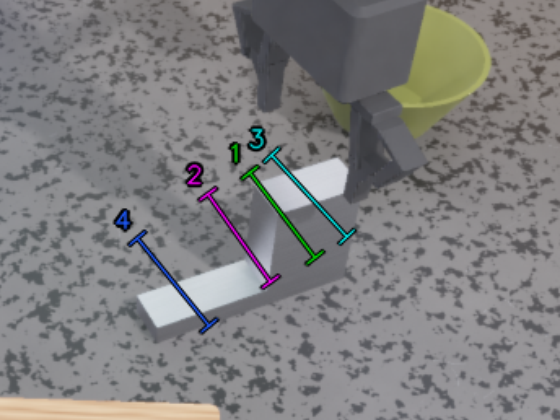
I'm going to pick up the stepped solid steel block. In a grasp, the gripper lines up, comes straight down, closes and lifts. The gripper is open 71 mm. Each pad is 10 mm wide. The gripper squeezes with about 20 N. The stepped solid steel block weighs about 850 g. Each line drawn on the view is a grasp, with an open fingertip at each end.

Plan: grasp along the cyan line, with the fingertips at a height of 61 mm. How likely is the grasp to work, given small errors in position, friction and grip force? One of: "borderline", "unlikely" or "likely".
likely
